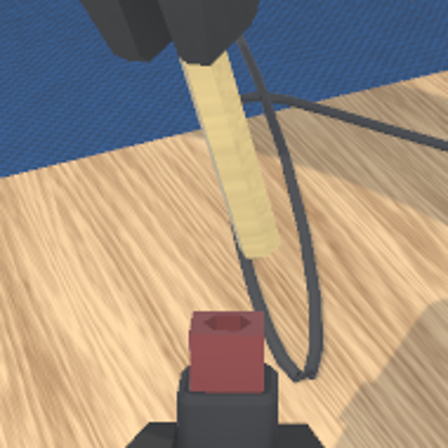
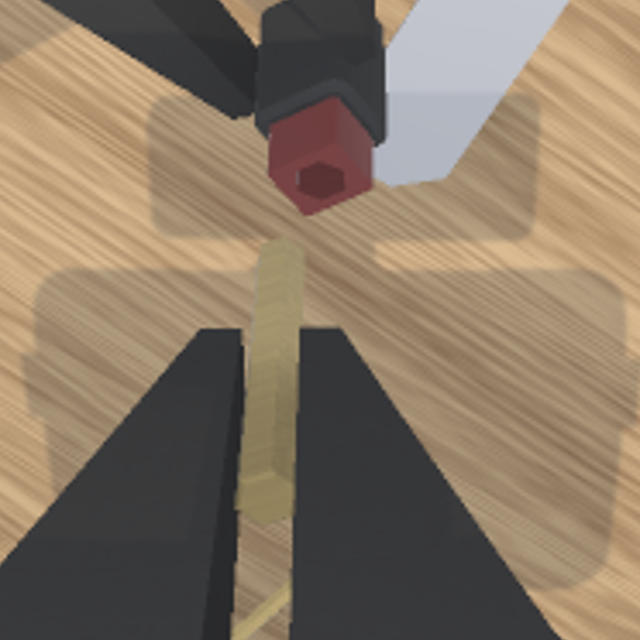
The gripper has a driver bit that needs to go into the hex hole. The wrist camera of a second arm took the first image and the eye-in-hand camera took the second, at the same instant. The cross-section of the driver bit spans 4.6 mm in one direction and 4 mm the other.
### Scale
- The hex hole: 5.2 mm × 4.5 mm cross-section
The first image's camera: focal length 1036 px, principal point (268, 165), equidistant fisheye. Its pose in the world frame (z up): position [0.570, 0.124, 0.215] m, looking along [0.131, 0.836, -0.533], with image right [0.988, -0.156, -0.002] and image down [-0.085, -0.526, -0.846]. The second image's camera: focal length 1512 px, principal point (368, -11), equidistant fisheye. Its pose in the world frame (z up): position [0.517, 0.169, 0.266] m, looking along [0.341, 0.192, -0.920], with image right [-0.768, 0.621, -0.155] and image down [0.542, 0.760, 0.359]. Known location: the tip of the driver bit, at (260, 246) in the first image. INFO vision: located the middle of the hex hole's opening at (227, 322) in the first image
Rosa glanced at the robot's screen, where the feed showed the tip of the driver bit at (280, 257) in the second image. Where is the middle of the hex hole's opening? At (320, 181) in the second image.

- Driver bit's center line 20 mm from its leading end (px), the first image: (210, 80)
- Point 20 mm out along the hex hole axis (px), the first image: (225, 137)
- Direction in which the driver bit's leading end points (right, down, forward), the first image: [0.23, 0.81, 0.54]
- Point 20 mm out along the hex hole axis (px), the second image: (319, 347)
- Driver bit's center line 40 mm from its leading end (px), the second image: (267, 495)
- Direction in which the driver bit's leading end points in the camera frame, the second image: [-0.03, -0.23, 0.97]
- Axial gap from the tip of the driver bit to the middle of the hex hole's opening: 8.8 mm
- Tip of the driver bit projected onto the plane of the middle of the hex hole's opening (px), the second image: (283, 188)
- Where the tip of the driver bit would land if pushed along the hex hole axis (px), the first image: (260, 326)
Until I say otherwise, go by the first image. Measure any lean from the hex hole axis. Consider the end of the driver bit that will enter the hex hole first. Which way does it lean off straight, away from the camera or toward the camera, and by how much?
Away from the camera, 21°
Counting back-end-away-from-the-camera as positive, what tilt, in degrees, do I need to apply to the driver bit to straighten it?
21 degrees
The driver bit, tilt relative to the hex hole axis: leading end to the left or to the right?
Right
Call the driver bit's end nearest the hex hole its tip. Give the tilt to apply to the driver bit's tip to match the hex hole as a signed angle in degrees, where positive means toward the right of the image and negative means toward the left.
-14°
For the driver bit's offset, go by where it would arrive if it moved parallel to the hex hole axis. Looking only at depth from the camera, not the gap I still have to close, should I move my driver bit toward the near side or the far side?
Toward the far side.
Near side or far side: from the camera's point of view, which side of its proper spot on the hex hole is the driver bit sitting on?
Near side
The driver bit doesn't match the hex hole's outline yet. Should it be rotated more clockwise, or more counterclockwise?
It should be rotated more counterclockwise.
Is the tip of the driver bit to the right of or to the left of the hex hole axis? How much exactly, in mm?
Right, 3.5 mm
